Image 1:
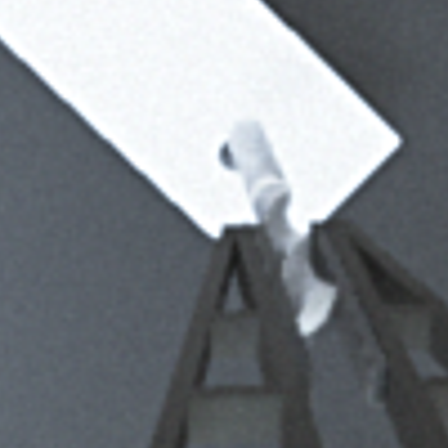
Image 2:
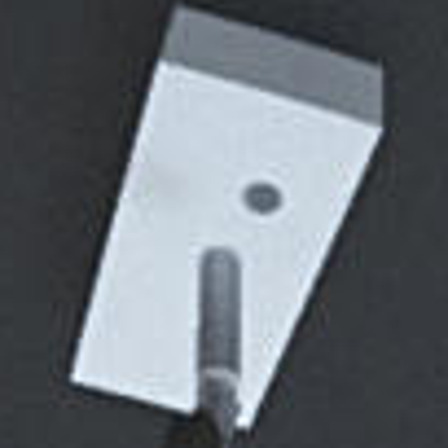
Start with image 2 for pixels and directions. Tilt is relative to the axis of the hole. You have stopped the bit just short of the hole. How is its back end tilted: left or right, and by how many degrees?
Right, 6°
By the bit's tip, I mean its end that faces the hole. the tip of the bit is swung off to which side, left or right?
left
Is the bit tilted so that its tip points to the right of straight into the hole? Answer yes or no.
no
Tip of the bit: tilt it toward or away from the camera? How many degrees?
Toward, 4°
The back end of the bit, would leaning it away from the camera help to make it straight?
Yes
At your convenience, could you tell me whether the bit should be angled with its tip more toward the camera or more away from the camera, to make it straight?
Toward
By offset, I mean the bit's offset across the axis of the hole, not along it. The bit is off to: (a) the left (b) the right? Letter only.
a
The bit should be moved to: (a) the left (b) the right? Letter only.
b
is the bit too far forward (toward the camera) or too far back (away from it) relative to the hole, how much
too far back, 3.4 mm
